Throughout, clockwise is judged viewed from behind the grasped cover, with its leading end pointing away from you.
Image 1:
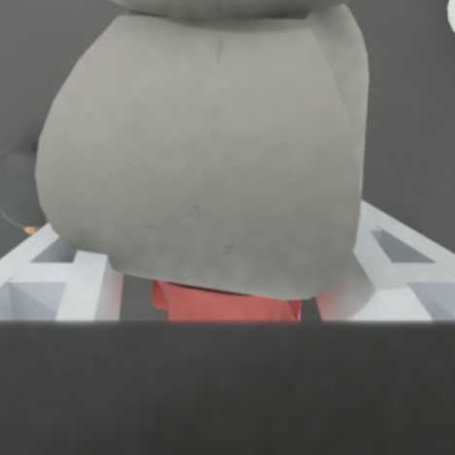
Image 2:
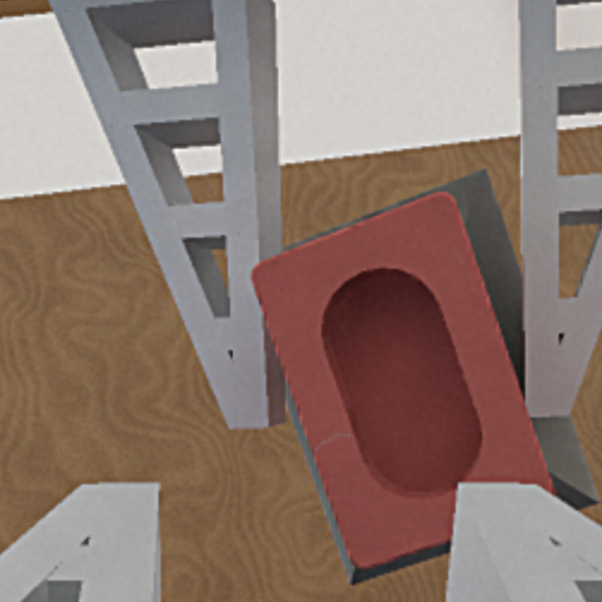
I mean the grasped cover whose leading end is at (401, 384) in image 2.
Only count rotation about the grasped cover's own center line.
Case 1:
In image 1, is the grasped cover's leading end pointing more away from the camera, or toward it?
away

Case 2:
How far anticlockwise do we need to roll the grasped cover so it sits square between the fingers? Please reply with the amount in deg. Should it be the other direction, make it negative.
18

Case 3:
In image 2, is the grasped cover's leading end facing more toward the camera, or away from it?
toward
